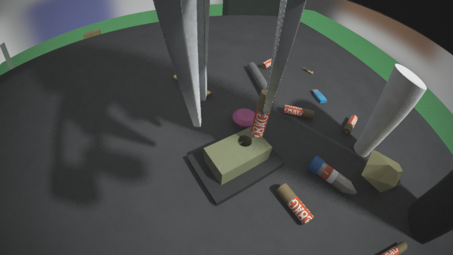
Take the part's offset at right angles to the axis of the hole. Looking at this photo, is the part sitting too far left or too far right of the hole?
It's sitting too far right.

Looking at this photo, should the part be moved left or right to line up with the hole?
It should be moved left.

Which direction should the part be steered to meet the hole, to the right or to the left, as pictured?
It should be steered to the left.

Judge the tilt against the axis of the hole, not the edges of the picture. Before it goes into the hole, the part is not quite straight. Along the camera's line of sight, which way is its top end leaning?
Away from the camera

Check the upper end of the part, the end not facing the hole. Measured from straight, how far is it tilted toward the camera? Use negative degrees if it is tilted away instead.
-7°

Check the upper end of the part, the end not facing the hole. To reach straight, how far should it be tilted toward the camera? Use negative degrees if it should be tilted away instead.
7°

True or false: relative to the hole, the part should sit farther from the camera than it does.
False

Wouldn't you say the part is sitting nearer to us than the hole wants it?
No

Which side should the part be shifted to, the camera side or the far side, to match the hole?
The camera side, 3.8 mm.
